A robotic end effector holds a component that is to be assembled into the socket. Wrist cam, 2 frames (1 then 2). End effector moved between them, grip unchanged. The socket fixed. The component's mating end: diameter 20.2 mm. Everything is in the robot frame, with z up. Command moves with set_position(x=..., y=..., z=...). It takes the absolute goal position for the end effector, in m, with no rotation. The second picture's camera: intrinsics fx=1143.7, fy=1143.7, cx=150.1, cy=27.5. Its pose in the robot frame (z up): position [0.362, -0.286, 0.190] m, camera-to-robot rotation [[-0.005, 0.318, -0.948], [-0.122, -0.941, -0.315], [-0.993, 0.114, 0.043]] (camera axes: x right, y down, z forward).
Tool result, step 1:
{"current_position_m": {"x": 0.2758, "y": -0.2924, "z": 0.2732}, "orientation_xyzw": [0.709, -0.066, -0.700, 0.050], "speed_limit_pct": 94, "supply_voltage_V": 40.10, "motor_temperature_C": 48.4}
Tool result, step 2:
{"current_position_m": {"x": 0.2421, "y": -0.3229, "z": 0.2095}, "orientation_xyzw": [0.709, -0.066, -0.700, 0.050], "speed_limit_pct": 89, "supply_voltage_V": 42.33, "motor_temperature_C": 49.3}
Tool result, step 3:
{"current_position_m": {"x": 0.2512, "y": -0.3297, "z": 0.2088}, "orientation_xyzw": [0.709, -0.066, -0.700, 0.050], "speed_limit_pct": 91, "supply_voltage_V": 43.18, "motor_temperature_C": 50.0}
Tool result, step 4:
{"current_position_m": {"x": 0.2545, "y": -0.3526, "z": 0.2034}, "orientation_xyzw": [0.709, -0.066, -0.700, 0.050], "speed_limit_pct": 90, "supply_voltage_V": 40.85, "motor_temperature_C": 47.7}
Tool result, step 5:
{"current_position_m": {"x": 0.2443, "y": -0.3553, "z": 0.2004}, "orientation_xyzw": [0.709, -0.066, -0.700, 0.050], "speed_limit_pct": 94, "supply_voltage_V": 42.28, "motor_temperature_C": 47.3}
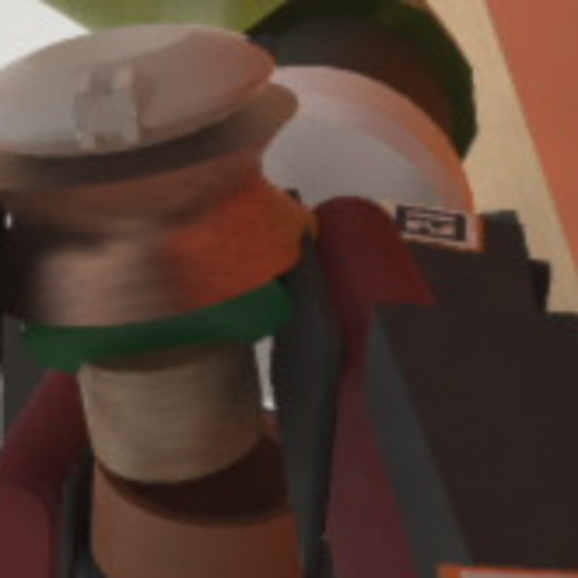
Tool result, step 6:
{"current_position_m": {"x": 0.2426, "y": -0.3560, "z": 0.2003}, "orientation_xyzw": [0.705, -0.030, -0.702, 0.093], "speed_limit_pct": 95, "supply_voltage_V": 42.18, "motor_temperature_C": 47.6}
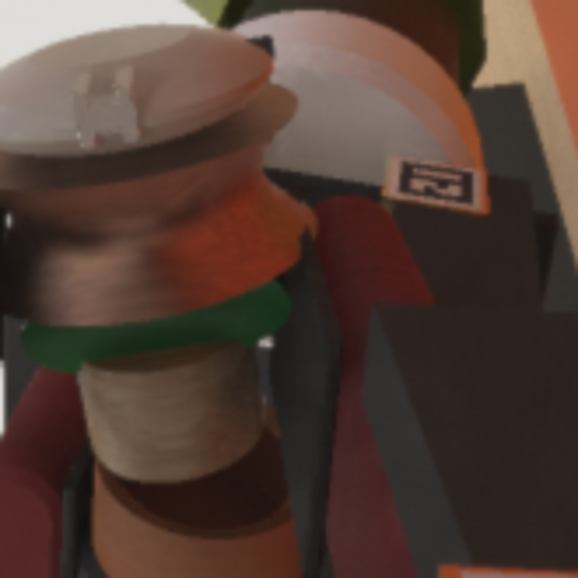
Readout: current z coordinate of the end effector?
0.2003
